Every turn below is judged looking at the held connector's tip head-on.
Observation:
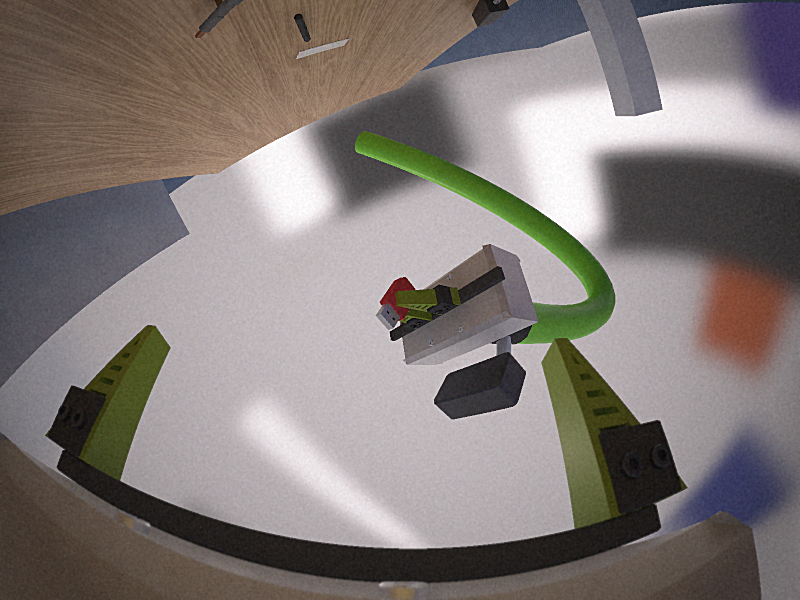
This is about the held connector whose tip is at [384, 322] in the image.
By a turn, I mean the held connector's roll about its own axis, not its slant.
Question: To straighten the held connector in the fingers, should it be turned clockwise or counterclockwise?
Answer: counterclockwise
